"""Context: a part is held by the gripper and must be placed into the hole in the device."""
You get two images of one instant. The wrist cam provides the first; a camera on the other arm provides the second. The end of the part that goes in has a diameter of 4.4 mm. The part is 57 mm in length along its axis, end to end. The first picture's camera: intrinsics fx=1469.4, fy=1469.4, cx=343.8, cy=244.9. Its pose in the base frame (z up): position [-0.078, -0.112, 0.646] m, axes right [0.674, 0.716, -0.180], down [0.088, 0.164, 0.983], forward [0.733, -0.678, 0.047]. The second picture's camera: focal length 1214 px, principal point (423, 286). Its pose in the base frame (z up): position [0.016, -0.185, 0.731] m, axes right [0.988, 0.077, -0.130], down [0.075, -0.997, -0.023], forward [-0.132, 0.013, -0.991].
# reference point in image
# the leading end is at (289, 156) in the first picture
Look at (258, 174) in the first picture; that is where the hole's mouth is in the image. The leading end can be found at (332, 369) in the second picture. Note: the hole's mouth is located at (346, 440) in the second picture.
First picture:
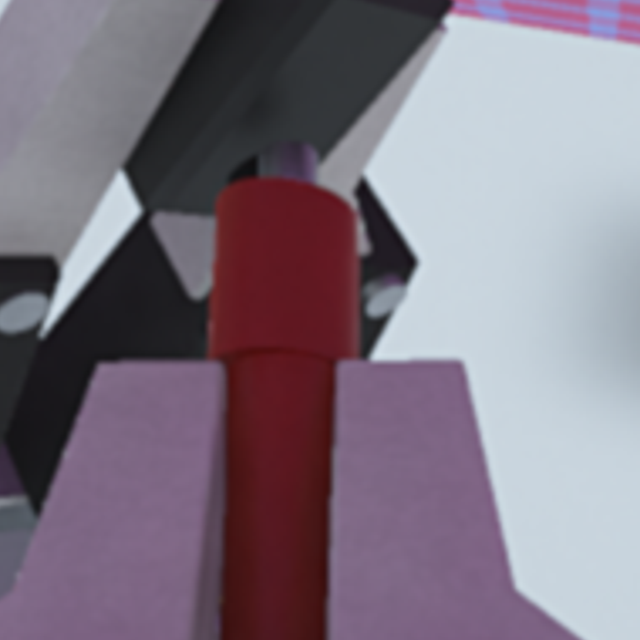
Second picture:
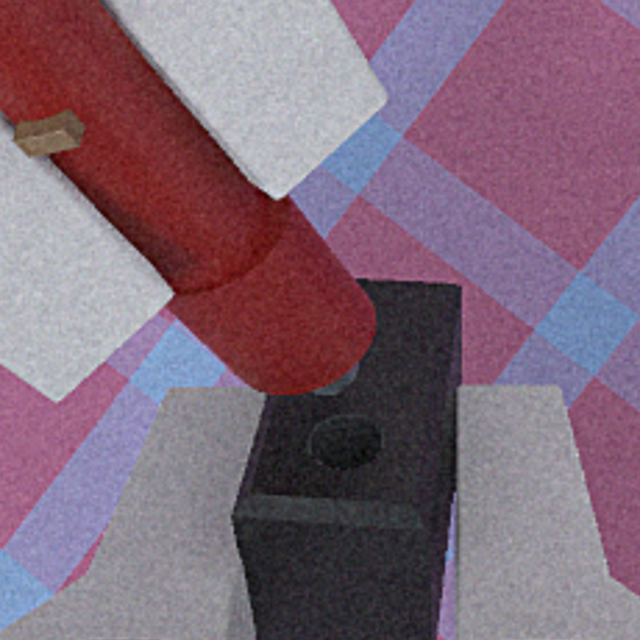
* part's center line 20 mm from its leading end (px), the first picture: (282, 404)
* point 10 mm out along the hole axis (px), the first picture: (311, 275)
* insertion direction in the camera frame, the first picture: [-0.42, -0.77, 0.48]
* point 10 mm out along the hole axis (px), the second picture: (335, 334)
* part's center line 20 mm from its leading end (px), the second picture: (190, 212)
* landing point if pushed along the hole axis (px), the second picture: (335, 393)
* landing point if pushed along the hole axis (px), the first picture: (276, 132)
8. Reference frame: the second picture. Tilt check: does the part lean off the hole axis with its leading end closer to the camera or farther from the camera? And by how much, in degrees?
14° farther
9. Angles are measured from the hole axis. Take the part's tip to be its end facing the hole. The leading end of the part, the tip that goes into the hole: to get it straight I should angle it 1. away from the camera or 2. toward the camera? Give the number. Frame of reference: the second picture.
2
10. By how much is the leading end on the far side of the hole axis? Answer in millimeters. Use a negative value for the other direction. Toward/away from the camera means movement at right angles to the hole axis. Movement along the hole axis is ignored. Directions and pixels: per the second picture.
4.8
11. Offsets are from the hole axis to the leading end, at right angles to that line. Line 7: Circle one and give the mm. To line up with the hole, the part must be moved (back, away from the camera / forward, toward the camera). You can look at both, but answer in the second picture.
Forward, toward the camera, 4.8 mm
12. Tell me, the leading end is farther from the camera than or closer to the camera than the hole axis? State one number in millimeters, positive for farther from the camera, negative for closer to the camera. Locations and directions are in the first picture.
-4.0
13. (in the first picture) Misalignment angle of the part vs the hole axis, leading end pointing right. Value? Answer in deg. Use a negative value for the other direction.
25
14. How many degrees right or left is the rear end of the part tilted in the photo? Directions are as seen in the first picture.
25° left.
